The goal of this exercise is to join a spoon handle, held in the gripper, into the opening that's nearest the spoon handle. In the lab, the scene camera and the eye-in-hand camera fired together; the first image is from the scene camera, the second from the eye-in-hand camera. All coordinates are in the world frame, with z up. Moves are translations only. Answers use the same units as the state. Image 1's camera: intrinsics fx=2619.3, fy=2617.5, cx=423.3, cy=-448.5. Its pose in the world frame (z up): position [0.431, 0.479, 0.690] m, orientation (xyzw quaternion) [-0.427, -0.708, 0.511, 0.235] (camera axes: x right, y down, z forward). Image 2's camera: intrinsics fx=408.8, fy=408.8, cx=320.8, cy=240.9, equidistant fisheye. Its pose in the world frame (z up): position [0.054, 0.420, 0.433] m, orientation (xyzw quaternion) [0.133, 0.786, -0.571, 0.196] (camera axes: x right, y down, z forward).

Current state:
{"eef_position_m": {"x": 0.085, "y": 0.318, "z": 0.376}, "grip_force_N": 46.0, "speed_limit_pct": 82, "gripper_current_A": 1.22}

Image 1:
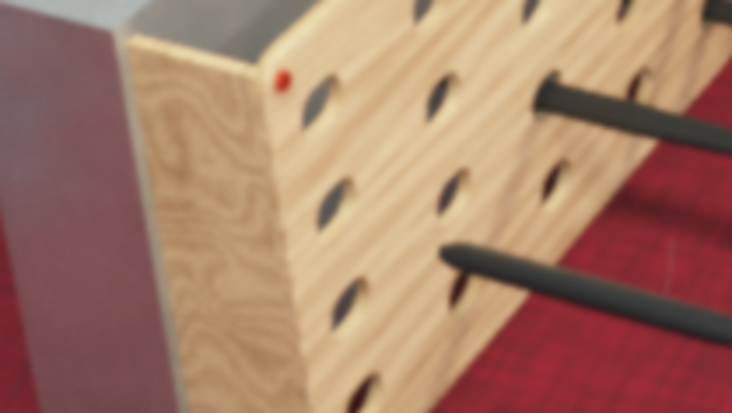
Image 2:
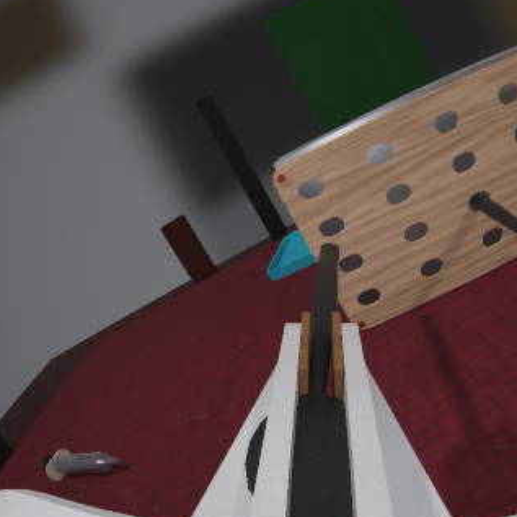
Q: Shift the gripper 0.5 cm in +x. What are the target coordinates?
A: {"x": 0.090, "y": 0.318, "z": 0.376}
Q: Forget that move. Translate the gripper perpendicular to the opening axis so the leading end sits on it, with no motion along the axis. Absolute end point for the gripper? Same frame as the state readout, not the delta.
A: {"x": 0.083, "y": 0.318, "z": 0.377}
